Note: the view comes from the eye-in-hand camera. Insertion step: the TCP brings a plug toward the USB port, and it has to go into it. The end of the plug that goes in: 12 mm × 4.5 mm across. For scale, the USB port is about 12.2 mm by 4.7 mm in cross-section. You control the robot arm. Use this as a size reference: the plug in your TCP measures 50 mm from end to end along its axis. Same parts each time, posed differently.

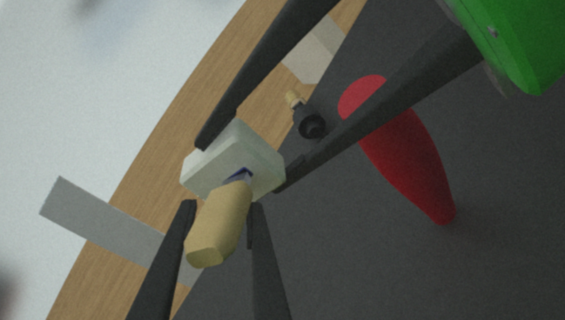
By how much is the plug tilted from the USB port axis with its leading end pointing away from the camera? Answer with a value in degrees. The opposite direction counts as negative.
+11
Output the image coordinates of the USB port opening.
[237, 178]
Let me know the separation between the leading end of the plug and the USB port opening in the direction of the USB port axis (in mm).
1.0 mm

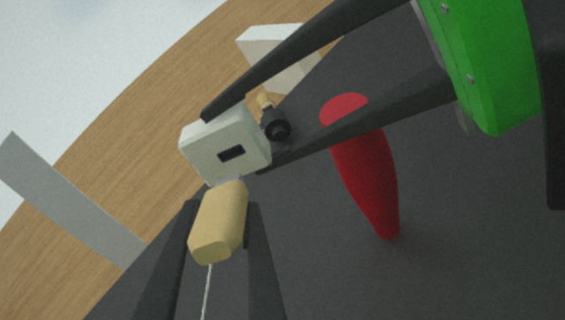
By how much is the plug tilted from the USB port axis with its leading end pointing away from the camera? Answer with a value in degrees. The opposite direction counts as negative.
+15
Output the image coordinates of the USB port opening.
[231, 153]
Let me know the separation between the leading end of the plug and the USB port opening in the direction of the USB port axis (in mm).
22.5 mm

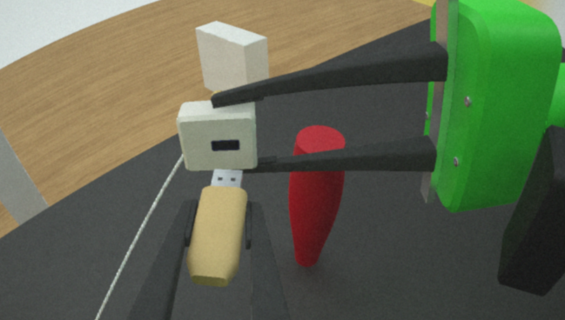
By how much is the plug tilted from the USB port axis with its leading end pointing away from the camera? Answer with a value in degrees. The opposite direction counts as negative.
-6
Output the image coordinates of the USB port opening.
[225, 145]
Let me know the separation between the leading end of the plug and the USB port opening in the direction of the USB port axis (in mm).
25.0 mm
